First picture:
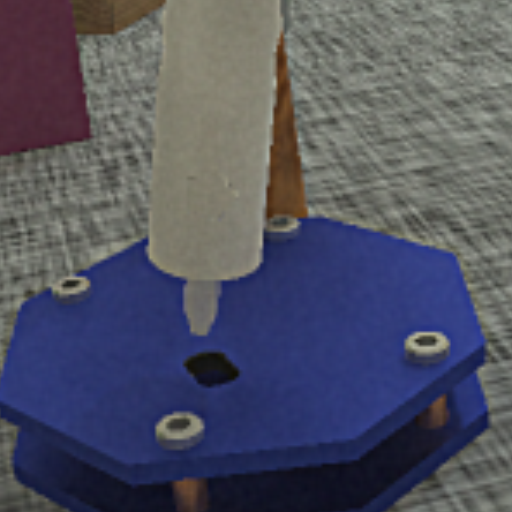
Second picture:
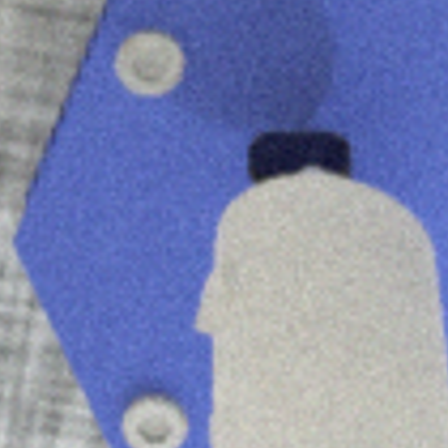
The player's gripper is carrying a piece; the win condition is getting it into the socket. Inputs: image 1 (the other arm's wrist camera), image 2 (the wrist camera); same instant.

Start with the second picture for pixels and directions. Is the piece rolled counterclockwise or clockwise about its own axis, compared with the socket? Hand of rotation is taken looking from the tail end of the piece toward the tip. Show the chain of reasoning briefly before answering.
Across its tip, its midline runs from (300, 175) to (343, 189)
Matched to the socket, that would run from (299, 182) to (345, 182)
So it's rolled about 22° clockwise
=> clockwise
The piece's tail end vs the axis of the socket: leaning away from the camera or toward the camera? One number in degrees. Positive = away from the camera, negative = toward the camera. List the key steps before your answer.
Tip at (322, 182)
30 mm back along its center line: (332, 374)
If it were straight, that would be at (330, 312)
The difference has a component of 65.2 px away from the camera
At about 10.64 px/mm, that's 65.2 / 10.64 = 6.1 mm
Its tail end leans asin(6.1 / 30) = 12° that way, so its tip points toward the camera
=> 12
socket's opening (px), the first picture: (211, 368)
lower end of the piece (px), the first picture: (199, 328)
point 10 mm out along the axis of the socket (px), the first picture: (202, 309)
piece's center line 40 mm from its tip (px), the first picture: (217, 66)
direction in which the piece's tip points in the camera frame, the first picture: [-0.12, 0.91, 0.40]
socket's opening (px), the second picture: (299, 161)
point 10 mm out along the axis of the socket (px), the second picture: (301, 199)
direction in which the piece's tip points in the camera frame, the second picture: [0.00, -0.48, 0.88]
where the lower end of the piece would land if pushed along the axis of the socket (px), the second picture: (321, 160)
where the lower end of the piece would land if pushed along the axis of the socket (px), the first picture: (205, 362)
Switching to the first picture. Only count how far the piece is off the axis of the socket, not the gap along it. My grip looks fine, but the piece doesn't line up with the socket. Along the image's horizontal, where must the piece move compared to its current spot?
To the right of it.
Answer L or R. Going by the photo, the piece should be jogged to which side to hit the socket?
R
